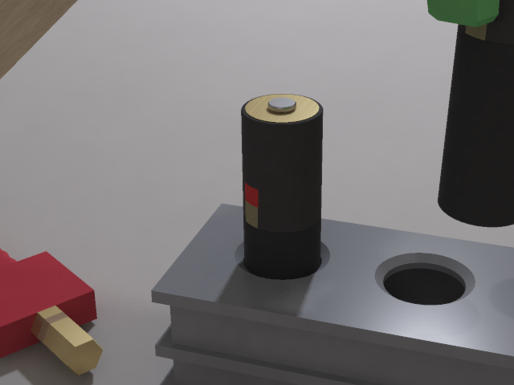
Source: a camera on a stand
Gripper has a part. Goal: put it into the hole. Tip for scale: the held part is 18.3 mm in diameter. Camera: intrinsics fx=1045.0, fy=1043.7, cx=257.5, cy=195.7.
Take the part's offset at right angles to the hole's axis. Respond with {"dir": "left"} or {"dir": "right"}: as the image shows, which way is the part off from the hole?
{"dir": "right"}

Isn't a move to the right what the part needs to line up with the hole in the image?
No

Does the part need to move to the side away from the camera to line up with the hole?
Yes

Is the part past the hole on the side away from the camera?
No

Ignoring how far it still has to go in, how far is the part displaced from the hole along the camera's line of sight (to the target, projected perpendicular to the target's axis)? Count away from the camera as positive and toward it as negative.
-13 mm

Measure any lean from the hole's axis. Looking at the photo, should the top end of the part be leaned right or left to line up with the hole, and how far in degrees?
Left, 2°
